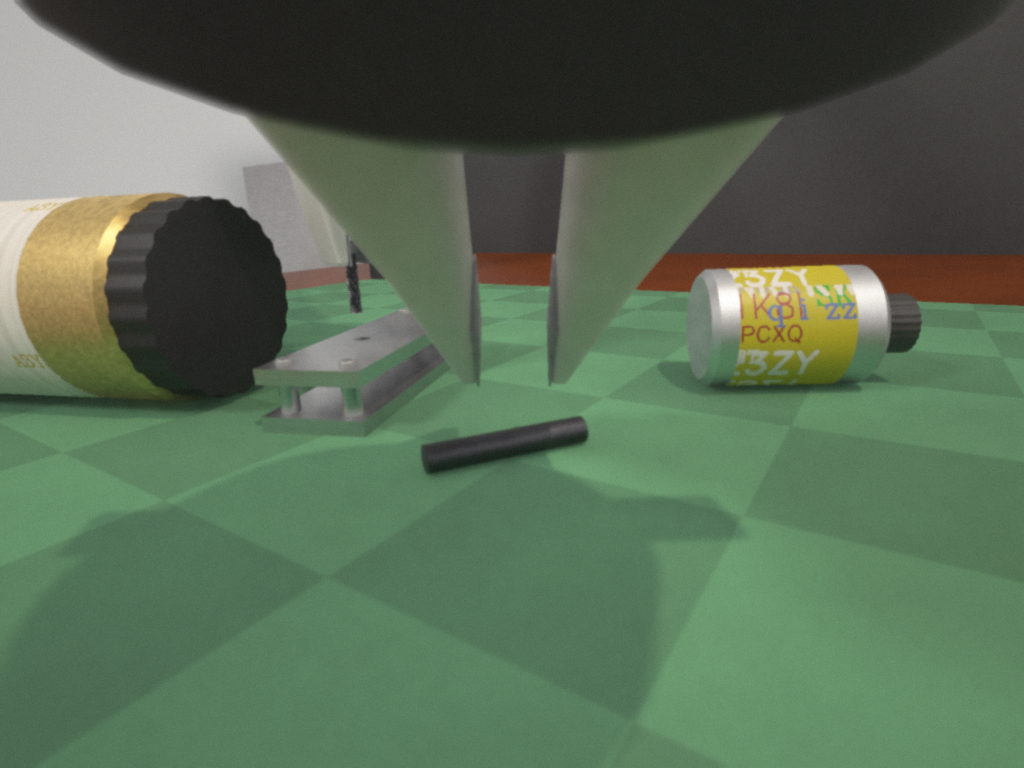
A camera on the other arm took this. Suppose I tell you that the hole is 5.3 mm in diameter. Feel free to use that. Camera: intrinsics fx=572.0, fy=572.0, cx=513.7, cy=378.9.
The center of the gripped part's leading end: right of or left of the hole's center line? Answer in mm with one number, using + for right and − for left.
-0.9
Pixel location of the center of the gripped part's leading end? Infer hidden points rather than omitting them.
(356, 313)
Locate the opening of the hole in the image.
(362, 338)
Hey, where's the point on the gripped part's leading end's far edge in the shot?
(356, 312)
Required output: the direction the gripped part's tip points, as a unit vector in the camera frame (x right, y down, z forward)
[0.04, 0.96, 0.28]
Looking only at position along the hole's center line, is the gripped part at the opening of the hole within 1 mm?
no
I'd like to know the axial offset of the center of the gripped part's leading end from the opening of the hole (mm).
7.7 mm
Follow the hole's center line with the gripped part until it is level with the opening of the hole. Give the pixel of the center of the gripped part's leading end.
(359, 337)
